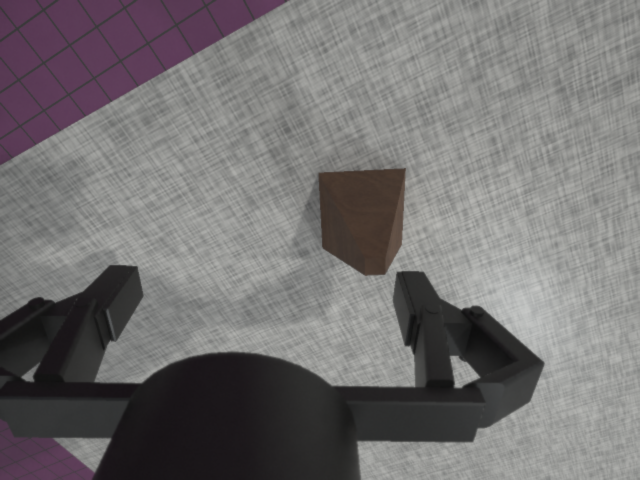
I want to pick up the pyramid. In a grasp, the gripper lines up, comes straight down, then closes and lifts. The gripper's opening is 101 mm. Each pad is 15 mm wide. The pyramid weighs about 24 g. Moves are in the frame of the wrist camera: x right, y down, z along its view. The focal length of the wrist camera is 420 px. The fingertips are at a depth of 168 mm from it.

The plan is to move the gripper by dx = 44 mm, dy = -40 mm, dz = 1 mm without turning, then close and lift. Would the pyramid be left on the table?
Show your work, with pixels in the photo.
Open fingertips: (252, 181) and (501, 187)
Their height above the table: 35 mm
Way in: clear.
Between the pads: nothing. They close 10 mm to the side of it.
Answer: Yes.

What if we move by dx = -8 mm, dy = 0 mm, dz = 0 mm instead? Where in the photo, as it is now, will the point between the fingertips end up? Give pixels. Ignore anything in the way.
(247, 283)

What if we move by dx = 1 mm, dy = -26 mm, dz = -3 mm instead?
(270, 217)

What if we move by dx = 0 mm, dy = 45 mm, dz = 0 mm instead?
(268, 395)

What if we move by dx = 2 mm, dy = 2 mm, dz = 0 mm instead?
(273, 288)
